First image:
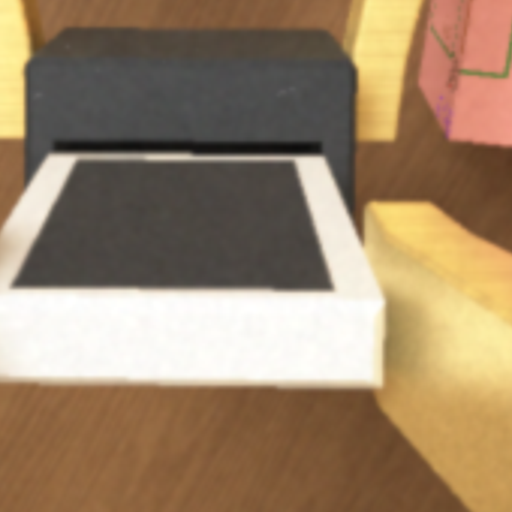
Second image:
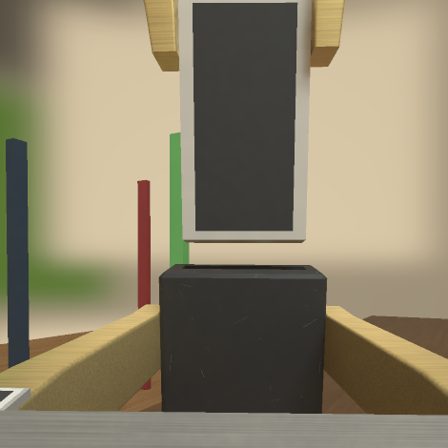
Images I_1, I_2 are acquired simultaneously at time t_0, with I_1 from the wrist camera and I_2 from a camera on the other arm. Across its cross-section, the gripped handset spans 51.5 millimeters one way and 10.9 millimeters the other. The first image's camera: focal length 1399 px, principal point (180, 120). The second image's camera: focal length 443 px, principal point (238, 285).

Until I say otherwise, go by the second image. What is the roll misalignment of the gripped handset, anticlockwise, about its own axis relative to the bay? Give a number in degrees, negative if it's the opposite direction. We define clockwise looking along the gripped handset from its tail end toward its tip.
0.0

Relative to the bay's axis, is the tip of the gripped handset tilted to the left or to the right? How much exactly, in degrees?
right, 0.3 degrees

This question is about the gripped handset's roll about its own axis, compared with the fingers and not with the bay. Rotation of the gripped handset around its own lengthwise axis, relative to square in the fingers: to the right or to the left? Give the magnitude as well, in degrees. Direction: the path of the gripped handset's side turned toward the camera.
0.0 degrees

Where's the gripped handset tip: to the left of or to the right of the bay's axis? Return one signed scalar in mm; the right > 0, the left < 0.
0.0
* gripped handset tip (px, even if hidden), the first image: (185, 182)
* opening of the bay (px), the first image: (187, 171)
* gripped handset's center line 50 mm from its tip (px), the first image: (179, 248)
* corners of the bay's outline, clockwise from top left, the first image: (53, 139), (322, 142), (320, 203), (53, 200)
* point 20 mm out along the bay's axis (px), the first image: (184, 192)
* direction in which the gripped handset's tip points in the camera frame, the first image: [0.02, -0.16, 0.99]
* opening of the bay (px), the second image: (243, 267)
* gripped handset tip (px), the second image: (244, 242)
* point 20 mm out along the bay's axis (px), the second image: (244, 220)
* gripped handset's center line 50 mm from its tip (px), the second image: (244, 120)
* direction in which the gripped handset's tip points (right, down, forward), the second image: [0.00, 0.99, 0.16]
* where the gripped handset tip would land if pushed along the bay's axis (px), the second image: (243, 267)
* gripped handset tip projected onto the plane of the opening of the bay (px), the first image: (187, 171)
